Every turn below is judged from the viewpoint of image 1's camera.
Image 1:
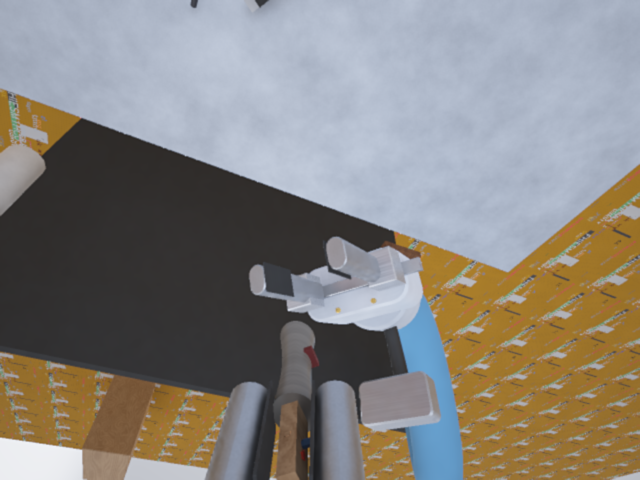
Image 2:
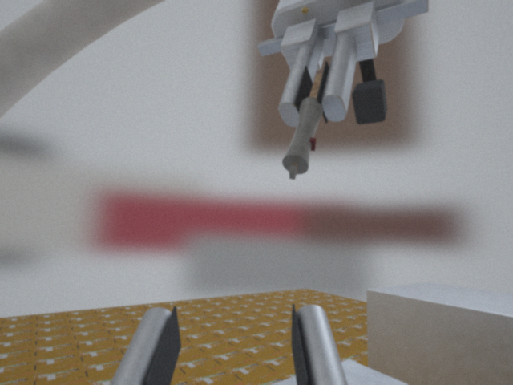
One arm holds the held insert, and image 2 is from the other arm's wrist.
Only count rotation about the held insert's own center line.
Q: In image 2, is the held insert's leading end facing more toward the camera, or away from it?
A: Toward

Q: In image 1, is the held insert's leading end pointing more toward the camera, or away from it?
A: Away

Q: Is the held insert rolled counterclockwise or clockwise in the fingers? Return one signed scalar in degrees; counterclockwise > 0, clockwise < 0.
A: +18.8
